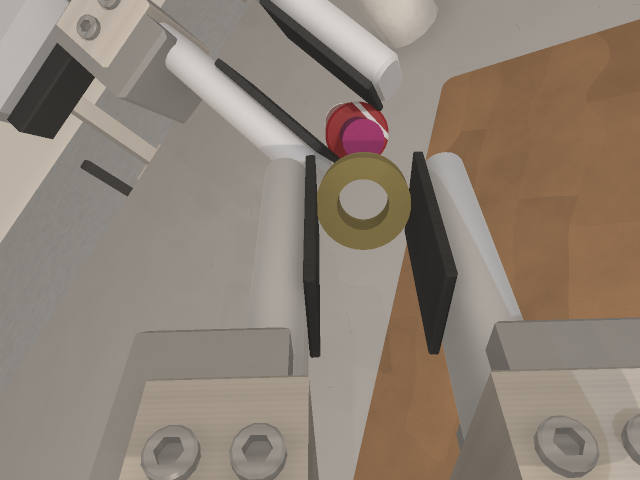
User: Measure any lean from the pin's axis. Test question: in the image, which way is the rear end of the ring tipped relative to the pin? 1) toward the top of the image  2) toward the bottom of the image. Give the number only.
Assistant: 2
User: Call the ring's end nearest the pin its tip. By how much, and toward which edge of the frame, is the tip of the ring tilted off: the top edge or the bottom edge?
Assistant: 2° toward the top edge
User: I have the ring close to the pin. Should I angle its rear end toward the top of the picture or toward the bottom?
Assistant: Top
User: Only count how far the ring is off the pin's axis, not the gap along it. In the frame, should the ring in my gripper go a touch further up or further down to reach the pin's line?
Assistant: up
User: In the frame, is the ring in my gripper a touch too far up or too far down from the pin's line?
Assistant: down
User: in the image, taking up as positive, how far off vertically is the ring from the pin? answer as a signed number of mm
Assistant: -11.0 mm
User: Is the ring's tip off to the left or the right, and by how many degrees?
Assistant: The right, 5°
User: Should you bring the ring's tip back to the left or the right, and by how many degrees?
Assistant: The left, 5°
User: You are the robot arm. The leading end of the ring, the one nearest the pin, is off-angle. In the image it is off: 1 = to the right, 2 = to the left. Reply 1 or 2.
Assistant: 1
